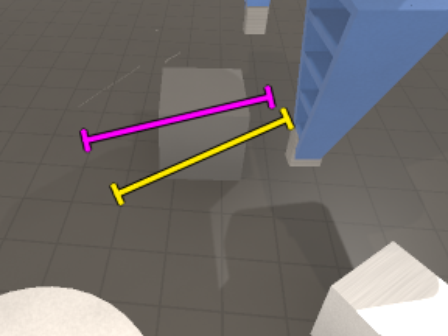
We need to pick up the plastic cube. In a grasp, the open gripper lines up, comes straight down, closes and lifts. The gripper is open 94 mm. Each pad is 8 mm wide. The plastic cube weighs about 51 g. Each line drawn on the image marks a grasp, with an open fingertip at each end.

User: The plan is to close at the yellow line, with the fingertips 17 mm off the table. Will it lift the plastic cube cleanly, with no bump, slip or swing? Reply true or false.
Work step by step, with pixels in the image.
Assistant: Open fingertips: (117, 194) and (287, 118)
Way in: clear.
The fingers overlap it by 21 mm from their tips.
They only catch its edge, so the first finger pushes it aside.
Answer: false
